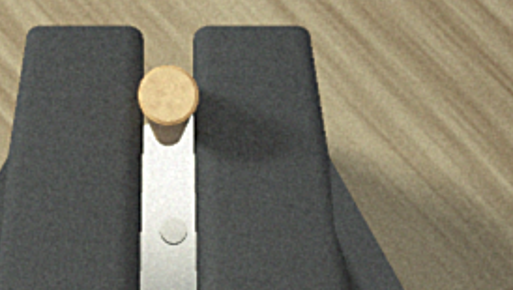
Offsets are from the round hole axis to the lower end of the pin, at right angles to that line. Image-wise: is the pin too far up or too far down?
Too far up
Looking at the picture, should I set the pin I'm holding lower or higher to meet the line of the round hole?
lower
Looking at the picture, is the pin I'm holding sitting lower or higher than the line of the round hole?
higher
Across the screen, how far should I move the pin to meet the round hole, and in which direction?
1.0 mm to the right
